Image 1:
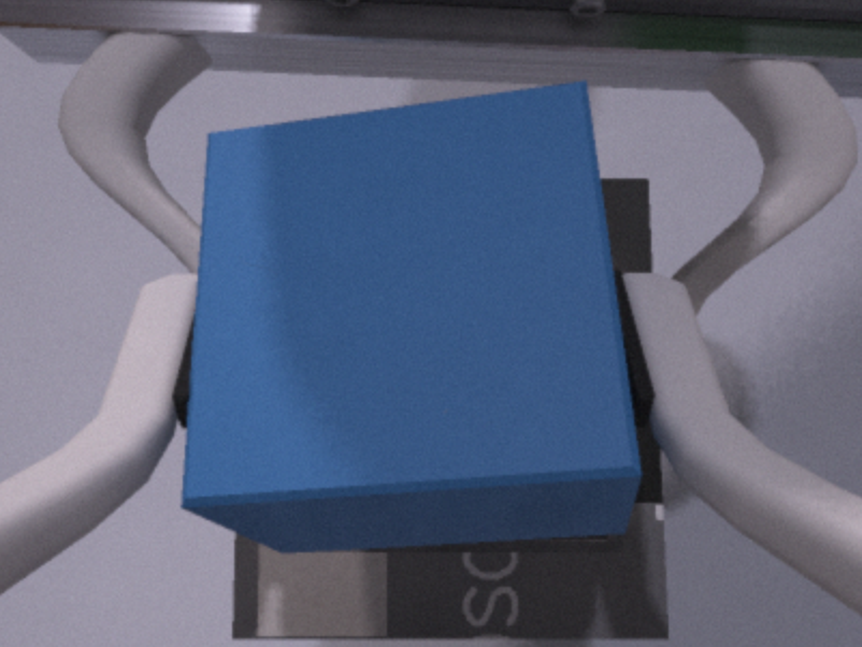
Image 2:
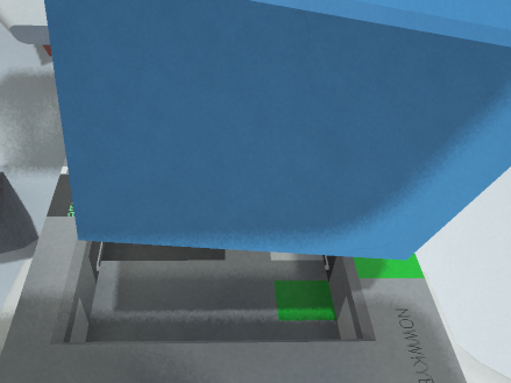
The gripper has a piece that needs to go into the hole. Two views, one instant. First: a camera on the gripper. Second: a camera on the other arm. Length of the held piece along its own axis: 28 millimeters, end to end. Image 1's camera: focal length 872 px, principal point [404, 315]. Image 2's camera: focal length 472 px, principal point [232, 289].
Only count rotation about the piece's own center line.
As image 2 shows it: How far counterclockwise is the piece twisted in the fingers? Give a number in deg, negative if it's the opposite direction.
2

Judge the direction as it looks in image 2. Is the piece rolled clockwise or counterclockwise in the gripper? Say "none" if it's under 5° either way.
none

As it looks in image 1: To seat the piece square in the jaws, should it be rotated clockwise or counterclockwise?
clockwise

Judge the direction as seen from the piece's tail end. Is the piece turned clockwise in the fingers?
no
